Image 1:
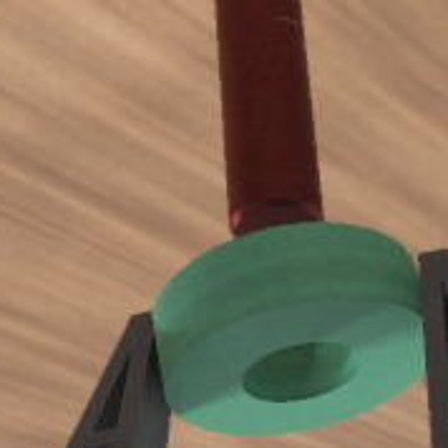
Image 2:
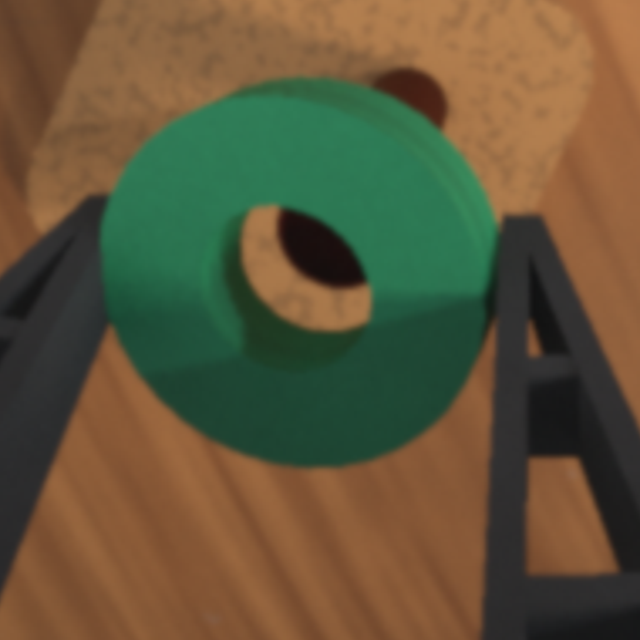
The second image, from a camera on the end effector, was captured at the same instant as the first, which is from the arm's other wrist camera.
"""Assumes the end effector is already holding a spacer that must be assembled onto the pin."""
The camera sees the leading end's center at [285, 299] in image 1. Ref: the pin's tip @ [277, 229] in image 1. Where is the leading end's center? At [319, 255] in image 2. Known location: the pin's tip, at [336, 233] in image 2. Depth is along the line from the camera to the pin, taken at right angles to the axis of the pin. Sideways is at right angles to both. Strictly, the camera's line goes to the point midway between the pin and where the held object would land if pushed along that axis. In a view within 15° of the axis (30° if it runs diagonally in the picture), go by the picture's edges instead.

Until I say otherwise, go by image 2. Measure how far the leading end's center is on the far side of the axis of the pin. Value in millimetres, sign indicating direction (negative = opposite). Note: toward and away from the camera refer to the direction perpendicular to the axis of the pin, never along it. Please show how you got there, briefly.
Image 2: leading end at [319, 255], pin at [336, 233]
Image 1: leading end at [285, 299], pin at [277, 229]
Let g be the gap along the axis, d the offset away from image 2's camera, and s the offset to the right in image 2
s ≈ -0.3 mm
In image 2 it looks 1.9 mm out along the axis: 0.32 g + 0.95 d = 1.9
In image 1 it looks 6.8 mm out along the axis: 0.85 g - 0.52 d - 0.13 s = 6.8
Solving: g = 7.6 mm, d = -0.6 mm
Final answer: -0.6

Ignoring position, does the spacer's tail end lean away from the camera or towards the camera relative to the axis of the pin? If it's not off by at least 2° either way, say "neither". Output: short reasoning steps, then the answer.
If it were straight, the spacer would be seen about 20° from end-on
It's seen about 24° from end-on
Its tail end leans 24 - 20 = 4° away from the camera, so its leading end points towards the camera
Final answer: away

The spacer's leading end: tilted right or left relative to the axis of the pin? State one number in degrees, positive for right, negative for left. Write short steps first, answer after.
Leading end at [319, 255]
10 mm back along its center line: [274, 298]
If it were straight, that would be at [293, 299]
The difference has a component of 16.9 px left
At about 16.04 px/mm, that's 16.9 / 16.04 = 1.1 mm
Its tail end leans asin(1.1 / 10) = 6° that way, so its leading end points right
Final answer: 6
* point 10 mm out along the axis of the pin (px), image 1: [284, 317]
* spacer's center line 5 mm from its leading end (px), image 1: [295, 342]
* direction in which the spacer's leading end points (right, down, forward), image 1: [-0.19, -0.86, 0.48]
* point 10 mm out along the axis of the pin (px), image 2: [314, 273]
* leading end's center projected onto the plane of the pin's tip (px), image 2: [335, 226]
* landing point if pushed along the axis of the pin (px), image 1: [279, 232]

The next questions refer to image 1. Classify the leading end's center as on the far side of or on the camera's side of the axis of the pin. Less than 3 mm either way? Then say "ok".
ok
